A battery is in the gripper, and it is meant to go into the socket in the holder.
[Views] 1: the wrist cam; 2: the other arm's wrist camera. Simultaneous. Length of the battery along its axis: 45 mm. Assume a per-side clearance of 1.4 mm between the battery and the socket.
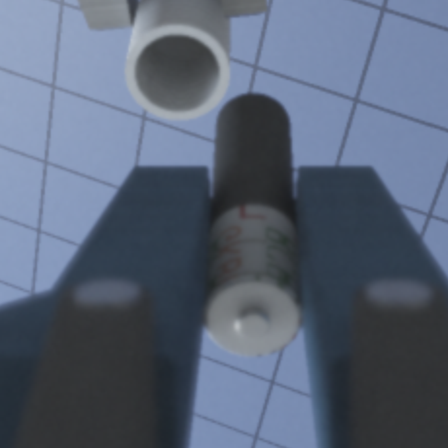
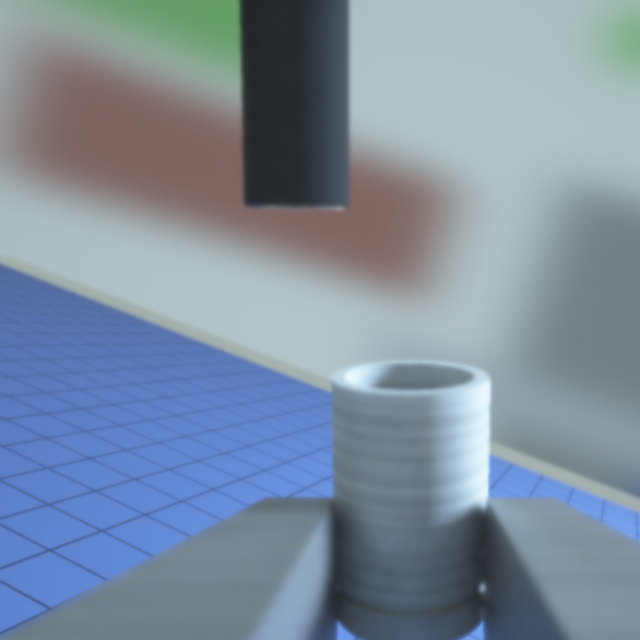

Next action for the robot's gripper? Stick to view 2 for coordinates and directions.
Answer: Shift the battery 11 mm right and 2 mm towards the camera. Then push it straight in.
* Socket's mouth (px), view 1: (177, 73)
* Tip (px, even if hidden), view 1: (253, 124)
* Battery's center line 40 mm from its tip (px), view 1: (253, 296)
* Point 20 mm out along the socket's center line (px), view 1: (170, 135)
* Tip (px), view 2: (297, 208)
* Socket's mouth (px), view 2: (410, 375)
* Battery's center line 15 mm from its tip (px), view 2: (295, 53)
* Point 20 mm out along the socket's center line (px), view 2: (410, 176)
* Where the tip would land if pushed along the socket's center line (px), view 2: (301, 373)
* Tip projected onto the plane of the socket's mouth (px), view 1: (252, 73)
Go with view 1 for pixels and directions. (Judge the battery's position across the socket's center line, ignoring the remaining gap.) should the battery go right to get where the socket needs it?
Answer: no
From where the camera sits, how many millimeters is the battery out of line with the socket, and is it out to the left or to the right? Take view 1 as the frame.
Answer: 11 mm, to the right
